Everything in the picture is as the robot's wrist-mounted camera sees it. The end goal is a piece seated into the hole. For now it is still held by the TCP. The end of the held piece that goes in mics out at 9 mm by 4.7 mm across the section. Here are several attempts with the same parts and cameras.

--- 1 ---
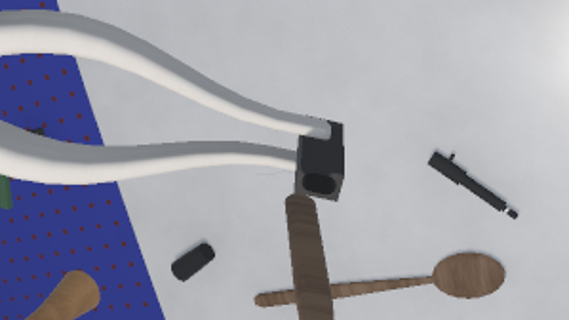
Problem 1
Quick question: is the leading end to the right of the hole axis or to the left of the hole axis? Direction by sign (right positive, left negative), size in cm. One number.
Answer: -0.57

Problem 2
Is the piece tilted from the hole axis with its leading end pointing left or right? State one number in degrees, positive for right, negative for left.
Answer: -5

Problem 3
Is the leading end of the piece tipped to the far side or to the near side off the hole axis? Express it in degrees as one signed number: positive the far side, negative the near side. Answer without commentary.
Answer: 2

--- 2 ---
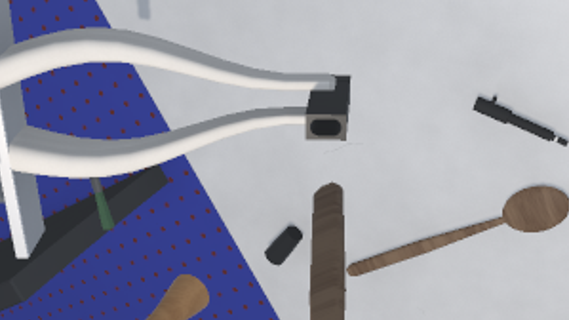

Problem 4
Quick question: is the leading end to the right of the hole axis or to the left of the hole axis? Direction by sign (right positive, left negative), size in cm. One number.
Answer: 0.35

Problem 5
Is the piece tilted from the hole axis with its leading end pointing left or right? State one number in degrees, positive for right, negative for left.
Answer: -3
